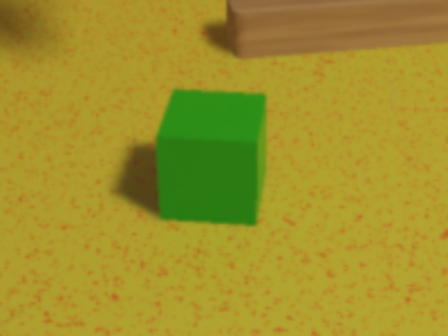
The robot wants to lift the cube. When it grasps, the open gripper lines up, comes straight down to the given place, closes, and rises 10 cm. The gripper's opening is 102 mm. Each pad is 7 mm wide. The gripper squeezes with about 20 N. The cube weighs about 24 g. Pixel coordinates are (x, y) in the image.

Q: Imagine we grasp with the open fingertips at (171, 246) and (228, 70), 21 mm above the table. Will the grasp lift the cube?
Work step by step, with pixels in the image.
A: Way in: clear.
The fingers overlap it by 9 mm from their tips.
Width at the pads: 29 mm
Once gripped, the pads press on it head-on.
Weight: about 24 g
Center of mass: (214, 156), 2 mm horizontally from the middle of where it's gripped
The pads can hold that.
Answer: Yes
